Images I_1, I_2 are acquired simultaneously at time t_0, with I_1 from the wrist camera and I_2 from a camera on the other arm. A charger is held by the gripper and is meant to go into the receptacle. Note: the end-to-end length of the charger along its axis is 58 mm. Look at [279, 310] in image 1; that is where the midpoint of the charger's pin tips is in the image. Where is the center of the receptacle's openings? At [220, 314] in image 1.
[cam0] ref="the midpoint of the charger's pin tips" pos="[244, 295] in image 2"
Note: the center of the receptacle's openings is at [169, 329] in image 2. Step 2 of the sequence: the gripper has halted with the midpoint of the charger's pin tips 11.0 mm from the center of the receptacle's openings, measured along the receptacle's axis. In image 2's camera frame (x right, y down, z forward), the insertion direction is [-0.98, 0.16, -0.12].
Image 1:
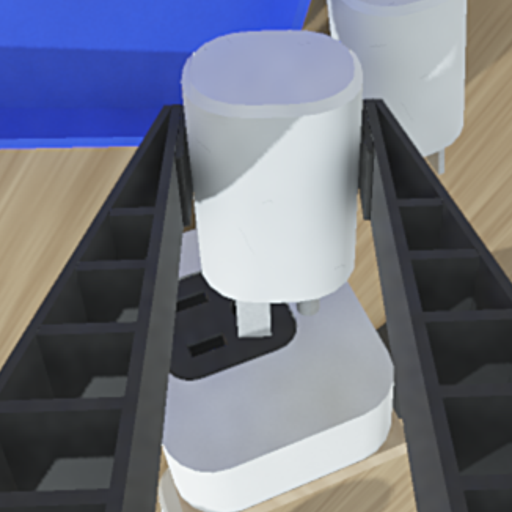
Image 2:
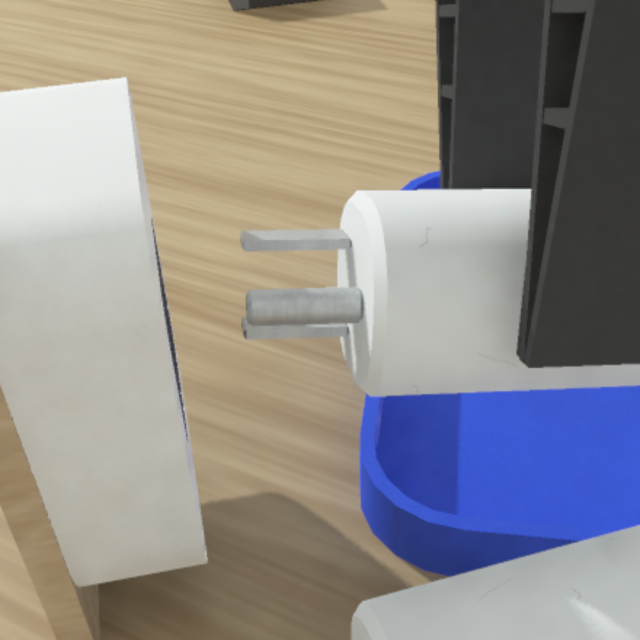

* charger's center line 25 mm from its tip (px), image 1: [276, 218]
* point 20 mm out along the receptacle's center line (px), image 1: [209, 257]
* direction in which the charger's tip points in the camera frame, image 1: [0.02, 0.80, 0.60]
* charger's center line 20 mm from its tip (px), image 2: [387, 291]
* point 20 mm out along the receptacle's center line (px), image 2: [298, 309]
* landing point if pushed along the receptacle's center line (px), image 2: [163, 307]
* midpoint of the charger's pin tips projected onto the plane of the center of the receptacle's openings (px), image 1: [282, 340]
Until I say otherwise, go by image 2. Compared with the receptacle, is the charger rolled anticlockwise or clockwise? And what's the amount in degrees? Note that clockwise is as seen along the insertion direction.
19.7° clockwise
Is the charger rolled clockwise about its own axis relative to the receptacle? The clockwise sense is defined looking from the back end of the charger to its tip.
yes
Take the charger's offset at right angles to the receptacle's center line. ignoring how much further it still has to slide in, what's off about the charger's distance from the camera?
it's too close
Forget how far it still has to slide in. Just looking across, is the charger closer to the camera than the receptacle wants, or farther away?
closer
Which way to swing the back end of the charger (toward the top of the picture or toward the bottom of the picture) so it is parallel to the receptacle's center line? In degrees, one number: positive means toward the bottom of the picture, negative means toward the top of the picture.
-7.1
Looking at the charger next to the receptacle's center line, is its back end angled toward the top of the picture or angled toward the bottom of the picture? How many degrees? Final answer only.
7.1° down
